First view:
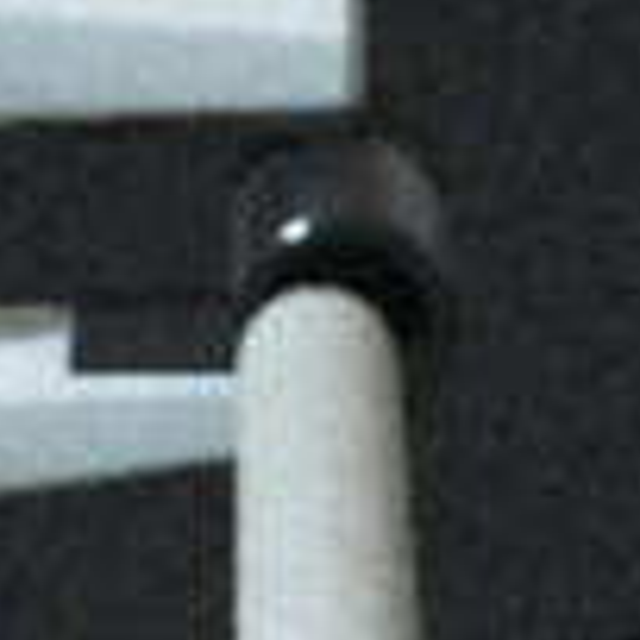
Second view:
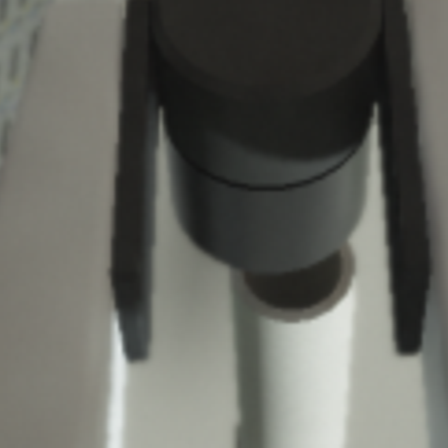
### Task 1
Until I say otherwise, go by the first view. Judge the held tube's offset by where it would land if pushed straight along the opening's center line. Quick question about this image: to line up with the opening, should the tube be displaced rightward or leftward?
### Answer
It should be displaced rightward.
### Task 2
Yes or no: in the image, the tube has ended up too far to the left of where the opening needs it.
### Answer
Yes
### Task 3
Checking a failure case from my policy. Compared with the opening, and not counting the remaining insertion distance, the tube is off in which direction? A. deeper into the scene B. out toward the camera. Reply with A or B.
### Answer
B
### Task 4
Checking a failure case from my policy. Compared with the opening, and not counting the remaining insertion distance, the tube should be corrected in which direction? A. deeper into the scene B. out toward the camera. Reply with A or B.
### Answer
A
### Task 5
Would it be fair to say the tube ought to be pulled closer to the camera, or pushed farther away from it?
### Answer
pushed
